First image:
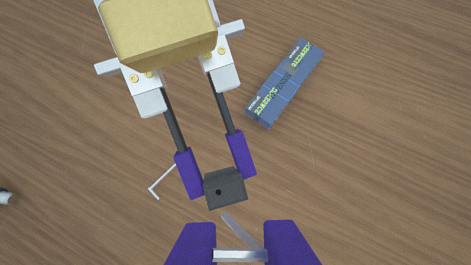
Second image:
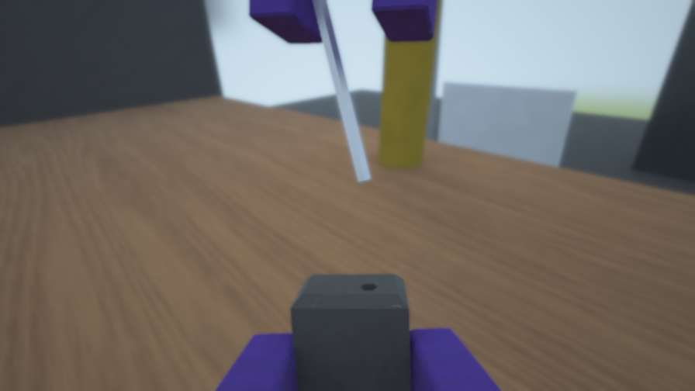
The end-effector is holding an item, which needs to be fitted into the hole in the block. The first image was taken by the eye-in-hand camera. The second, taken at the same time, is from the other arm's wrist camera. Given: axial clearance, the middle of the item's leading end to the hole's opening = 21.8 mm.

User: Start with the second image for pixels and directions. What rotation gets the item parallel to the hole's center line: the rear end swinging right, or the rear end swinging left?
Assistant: Right
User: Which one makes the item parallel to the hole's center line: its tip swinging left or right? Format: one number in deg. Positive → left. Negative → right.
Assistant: 11.8
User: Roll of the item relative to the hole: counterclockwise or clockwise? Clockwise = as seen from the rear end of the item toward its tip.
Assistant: Clockwise
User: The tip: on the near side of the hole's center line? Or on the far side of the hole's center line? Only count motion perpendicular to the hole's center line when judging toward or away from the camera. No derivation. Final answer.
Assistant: Far side
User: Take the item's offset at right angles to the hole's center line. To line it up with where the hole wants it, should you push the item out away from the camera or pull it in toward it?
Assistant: Pull in
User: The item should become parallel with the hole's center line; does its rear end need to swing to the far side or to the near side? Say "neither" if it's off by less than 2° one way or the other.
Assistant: neither
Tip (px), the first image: [224, 215]
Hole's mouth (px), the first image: [218, 192]
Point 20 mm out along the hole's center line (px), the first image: [220, 202]
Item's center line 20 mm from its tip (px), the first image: [237, 229]
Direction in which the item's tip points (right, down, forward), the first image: [-0.31, 0.09, 0.95]
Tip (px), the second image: [364, 180]
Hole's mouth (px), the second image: [368, 286]
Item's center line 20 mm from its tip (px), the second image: [341, 89]
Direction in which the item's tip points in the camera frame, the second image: [0.25, 0.96, 0.12]
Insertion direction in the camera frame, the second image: [0.05, 0.99, 0.14]
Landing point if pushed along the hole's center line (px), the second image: [368, 276]
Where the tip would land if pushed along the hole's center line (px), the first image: [221, 202]
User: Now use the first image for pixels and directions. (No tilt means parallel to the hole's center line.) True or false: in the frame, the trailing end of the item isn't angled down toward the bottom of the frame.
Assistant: True
